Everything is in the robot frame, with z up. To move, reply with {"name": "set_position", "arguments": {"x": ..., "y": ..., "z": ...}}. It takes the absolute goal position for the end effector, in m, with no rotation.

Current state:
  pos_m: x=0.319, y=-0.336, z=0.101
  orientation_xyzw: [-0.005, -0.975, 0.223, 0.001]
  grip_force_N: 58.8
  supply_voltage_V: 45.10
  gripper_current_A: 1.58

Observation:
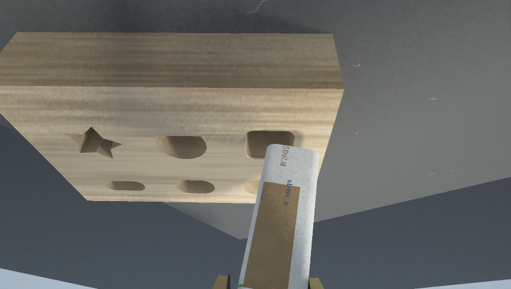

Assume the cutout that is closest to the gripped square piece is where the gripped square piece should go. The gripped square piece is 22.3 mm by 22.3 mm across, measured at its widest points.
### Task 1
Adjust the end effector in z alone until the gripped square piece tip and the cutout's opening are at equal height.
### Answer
{"name": "set_position", "arguments": {"x": 0.319, "y": -0.336, "z": 0.088}}

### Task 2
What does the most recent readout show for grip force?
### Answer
58.8 N
